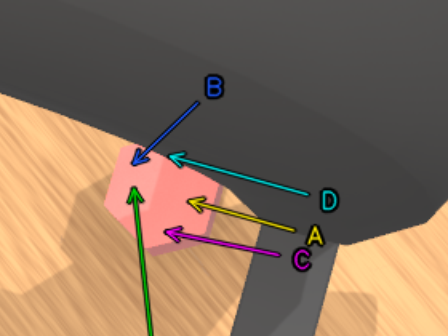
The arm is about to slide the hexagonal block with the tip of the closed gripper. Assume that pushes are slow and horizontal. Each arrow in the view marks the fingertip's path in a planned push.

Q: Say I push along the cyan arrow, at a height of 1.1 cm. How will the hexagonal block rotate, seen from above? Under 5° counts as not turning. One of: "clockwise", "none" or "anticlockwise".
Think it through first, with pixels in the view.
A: The push goes from (307, 194) to (170, 156).
In the view, it goes mostly left.
The center of mass is at (165, 196).
The push's line passes above the center of mass.
Pushing left, above the center of mass, turns it counterclockwise.
Answer: anticlockwise
